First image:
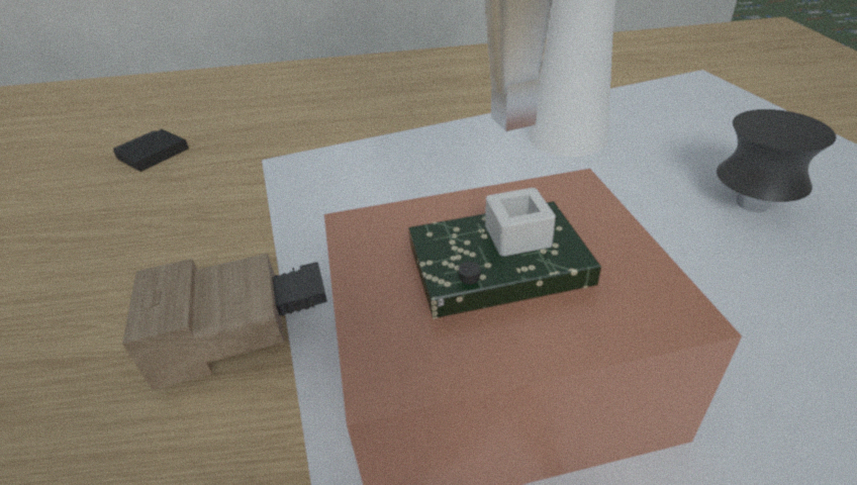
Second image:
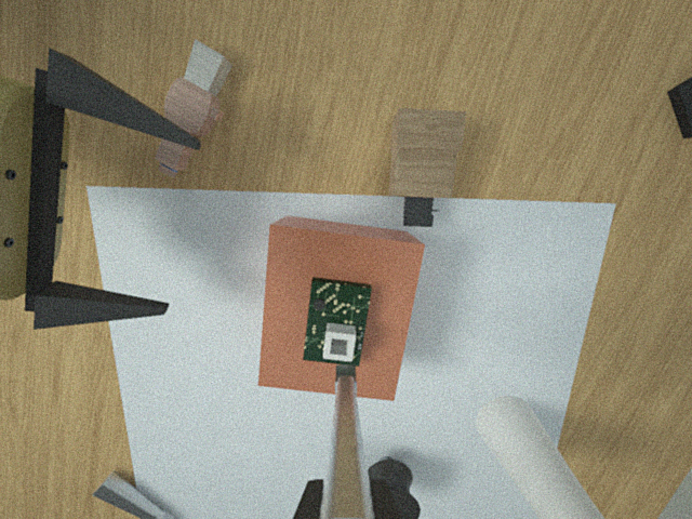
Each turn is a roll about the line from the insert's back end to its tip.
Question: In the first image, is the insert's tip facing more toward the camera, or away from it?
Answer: Away
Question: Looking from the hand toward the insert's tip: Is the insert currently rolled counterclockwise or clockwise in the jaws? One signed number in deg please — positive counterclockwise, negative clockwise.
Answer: 0
